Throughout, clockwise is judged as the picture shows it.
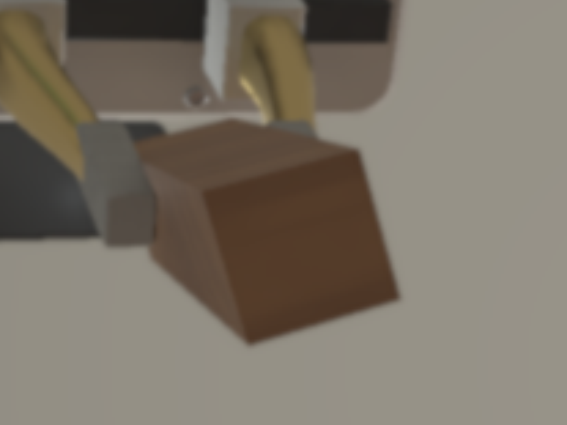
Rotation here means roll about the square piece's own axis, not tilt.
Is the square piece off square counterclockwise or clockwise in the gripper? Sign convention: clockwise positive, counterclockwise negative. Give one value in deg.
-14.1

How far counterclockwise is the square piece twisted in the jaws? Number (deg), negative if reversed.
14.1
